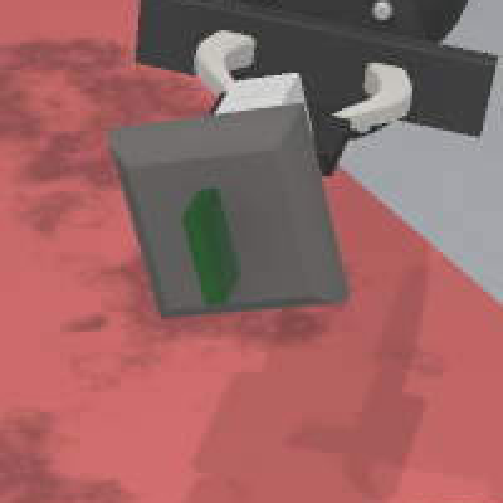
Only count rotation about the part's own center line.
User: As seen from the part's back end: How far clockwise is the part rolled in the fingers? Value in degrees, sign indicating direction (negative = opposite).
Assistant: 21.4
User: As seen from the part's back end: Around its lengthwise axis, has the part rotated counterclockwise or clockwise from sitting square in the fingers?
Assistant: clockwise
